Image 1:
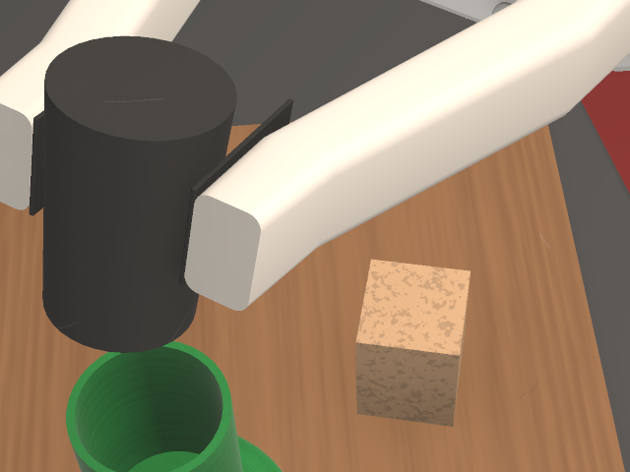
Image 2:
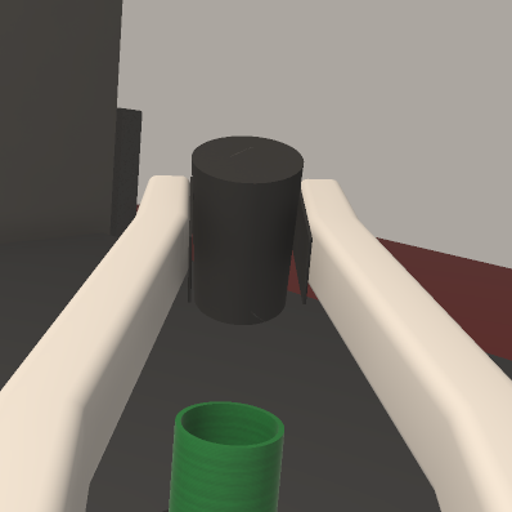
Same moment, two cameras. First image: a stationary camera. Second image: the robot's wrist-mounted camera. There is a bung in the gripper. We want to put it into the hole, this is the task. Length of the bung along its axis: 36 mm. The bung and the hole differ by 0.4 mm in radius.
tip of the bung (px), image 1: [120, 300]
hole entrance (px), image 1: [148, 409]
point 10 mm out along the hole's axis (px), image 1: [140, 376]
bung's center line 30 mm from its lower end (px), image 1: [137, 126]
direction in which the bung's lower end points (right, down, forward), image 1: [-0.16, 0.78, 0.61]
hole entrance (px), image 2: [229, 423]
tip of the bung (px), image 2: [239, 297]
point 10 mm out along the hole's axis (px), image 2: [233, 384]
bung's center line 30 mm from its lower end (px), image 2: [246, 184]
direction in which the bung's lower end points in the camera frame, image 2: [-0.03, 0.88, 0.47]
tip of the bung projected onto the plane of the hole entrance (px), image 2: [229, 422]
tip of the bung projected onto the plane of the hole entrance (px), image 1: [147, 410]
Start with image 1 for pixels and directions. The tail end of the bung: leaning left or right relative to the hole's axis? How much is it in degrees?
right, 15°
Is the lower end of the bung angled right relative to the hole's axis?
no
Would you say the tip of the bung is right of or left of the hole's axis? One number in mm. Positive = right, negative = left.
-0.2
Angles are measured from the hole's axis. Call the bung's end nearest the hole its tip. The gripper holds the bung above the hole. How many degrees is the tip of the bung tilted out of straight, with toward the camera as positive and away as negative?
+12°
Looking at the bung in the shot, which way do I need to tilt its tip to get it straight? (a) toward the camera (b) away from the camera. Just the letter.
b
